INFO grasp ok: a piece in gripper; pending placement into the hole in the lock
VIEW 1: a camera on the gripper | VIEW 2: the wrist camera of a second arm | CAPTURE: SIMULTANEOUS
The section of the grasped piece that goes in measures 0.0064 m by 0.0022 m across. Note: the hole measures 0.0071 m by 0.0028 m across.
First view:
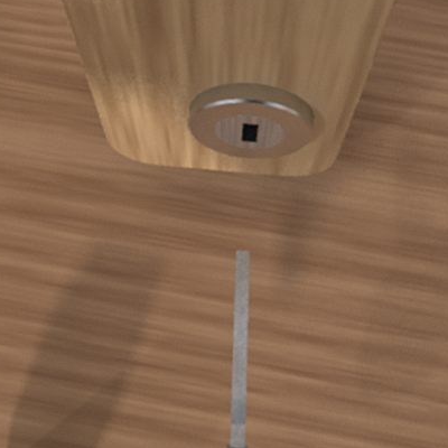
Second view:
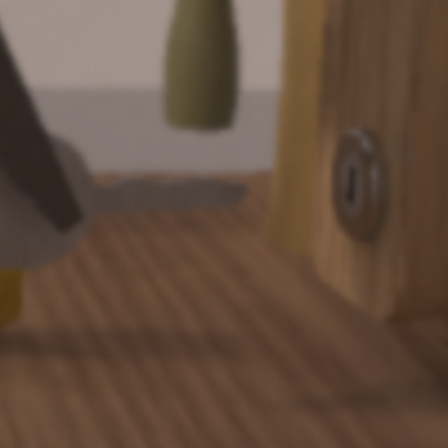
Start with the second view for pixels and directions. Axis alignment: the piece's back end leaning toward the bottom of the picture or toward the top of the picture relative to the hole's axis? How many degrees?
1° down
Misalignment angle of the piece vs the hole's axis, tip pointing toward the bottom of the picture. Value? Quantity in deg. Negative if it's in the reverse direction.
-1
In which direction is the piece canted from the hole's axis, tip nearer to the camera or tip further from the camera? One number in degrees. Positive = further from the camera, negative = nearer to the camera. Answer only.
3
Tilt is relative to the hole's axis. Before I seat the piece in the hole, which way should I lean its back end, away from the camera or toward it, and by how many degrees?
Away from the camera, by 3 degrees.
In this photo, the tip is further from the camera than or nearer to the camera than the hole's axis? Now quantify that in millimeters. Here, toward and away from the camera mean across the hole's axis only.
1 mm nearer
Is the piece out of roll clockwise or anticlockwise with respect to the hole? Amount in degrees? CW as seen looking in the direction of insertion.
1° anticlockwise
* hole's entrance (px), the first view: (249, 132)
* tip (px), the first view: (242, 252)
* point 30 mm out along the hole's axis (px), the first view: (235, 298)
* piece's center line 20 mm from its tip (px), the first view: (239, 374)
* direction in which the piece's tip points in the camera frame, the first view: [0.03, -0.94, 0.33]
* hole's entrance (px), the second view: (351, 185)
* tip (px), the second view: (246, 189)
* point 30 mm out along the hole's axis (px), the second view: (206, 189)
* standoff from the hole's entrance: 22 mm
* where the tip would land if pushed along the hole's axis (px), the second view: (352, 186)
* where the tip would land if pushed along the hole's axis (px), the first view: (252, 133)
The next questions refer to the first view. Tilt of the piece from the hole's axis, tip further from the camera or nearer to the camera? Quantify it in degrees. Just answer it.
0°
